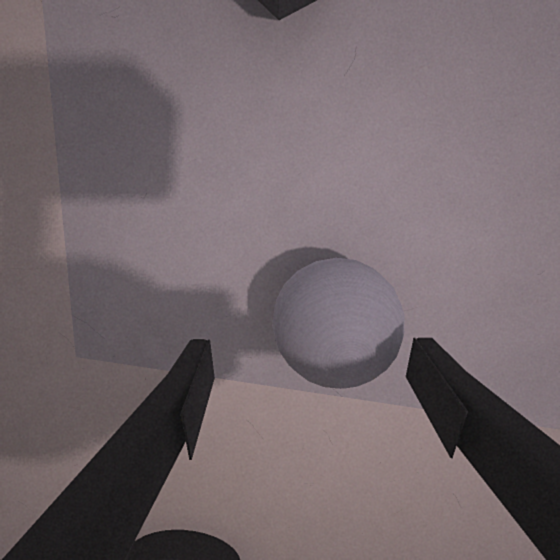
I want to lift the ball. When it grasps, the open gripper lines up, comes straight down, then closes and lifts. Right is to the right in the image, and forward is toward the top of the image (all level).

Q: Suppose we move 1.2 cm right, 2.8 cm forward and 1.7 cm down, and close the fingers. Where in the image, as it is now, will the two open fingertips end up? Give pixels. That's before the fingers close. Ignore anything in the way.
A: [249, 260] and [437, 259]

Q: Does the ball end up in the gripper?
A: No.
